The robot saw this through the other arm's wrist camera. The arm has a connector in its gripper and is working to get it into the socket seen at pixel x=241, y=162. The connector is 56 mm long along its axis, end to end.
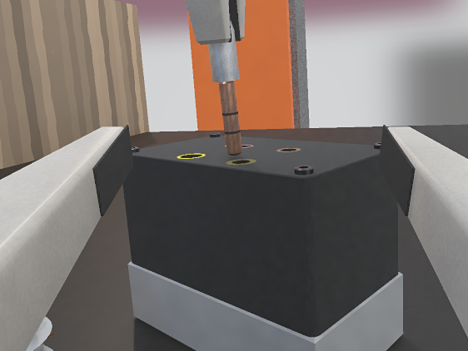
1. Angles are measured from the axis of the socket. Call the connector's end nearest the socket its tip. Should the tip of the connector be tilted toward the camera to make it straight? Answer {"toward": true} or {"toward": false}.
{"toward": true}
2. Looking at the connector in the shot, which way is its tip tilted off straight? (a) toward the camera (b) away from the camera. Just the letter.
b
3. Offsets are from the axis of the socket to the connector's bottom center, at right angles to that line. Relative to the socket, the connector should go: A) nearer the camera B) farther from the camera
A
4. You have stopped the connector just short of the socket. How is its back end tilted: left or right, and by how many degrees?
Left, 3°
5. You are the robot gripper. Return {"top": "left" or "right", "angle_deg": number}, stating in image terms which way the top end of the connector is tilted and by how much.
{"top": "left", "angle_deg": 3}
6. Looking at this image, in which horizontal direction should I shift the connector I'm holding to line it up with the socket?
To the right.
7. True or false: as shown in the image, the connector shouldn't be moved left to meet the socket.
True
